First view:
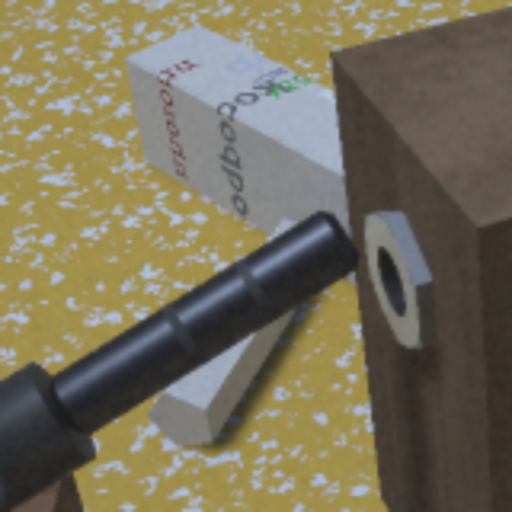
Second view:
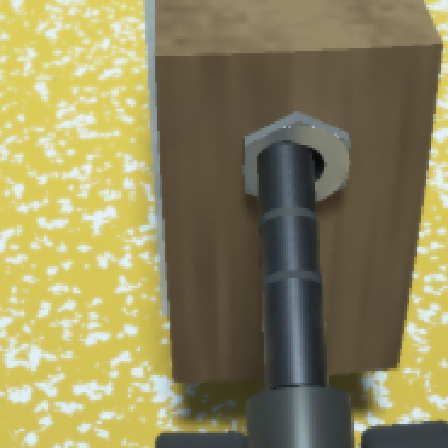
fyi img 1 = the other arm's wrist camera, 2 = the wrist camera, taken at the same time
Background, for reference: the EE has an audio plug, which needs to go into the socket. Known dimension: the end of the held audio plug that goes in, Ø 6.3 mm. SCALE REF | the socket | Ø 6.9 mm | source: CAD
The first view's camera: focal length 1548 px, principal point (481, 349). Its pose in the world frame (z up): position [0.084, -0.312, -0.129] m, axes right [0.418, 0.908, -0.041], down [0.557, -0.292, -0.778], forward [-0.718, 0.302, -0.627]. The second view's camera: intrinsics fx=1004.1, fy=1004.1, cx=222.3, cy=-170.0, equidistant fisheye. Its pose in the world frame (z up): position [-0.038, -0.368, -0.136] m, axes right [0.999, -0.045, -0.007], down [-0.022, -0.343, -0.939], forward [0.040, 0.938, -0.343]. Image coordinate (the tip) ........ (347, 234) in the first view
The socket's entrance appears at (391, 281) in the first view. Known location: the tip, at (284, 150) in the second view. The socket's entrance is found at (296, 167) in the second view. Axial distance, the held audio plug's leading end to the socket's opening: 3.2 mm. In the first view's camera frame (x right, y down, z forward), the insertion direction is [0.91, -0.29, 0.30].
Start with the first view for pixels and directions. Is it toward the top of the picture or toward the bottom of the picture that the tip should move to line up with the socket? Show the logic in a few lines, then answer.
Tip at (347, 234), socket at (391, 281)
Gap along the axis ≈ 3.2 mm
Pushed straight in, it lands at (379, 224)
Its miss has a component of 57.9 px toward the top of the picture
Scale that way ≈ 10.92 px/mm
Offset = 57.9 / 10.92 = 5.3 mm
Answer: down
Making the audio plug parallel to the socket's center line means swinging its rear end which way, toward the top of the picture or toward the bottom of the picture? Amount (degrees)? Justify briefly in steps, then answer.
Tip at (347, 234)
30 mm back along its center line: (63, 410)
If it were straight, that would be at (17, 330)
The difference has a component of 91.0 px toward the bottom of the picture
At about 11.48 px/mm, that's 91.0 / 11.48 = 7.9 mm
Its rear end leans asin(7.9 / 30) = 15° that way, so its tip points toward the top of the picture
Answer: up, 15 degrees
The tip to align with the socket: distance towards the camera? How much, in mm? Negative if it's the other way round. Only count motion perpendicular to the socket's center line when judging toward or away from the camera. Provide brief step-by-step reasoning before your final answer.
The first view: tip at (347, 234), socket at (391, 281)
The second view: tip at (284, 150), socket at (296, 167)
Let g be the gap along the axis, d the offset away from the first view's camera, and s the offset downward in the first view
s ≈ -5.3 mm
In the first view it looks 2.6 mm out along the axis: 0.96 g + 0.26 d + 0.01 s = 2.6
In the second view it looks -1.1 mm across the axis (right is positive): -0.89 d + 0.46 s = -1.1
Solving: g = 3.2 mm, d = -1.5 mm
Answer: -1.5
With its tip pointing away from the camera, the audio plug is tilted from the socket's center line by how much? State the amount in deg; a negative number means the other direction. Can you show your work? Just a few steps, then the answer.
If it were straight, the audio plug would be seen about 76° from end-on
It's seen about 90° from end-on
Its rear end leans 90 - 76 = 14° further from the camera, so its tip points nearer to the camera
Answer: -14
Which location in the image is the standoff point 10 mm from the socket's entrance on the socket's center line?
(289, 312)
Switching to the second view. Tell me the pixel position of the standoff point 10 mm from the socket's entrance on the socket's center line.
(306, 222)
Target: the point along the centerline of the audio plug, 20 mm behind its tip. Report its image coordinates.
(293, 312)
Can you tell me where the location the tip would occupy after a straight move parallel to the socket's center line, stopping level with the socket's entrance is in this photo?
(281, 134)
